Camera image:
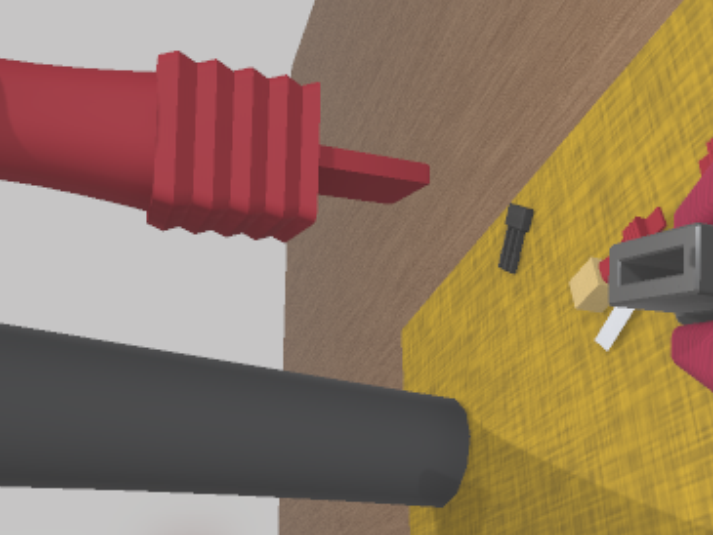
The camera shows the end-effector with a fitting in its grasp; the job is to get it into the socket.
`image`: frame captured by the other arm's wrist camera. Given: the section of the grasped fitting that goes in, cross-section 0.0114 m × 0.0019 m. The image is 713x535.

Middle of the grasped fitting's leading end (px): (410, 185)
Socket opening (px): (648, 267)
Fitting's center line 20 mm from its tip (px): (194, 152)
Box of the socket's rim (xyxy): [618, 247, 682, 284]
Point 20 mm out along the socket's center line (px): (501, 245)
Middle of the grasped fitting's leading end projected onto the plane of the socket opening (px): (632, 226)

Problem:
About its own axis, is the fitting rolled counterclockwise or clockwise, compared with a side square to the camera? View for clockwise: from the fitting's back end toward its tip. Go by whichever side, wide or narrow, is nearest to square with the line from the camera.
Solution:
Counterclockwise

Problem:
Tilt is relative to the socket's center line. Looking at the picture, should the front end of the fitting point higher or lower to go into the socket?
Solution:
lower

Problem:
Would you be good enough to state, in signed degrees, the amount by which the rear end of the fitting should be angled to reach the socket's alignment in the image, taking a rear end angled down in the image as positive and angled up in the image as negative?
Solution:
-2°

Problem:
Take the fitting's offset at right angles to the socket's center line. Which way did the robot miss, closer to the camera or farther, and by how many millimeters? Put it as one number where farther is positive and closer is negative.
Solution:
+4.9 mm

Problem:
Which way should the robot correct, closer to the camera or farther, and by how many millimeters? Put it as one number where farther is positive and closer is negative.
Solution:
-4.9 mm

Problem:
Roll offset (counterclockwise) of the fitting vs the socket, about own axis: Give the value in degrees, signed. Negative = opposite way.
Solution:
-1
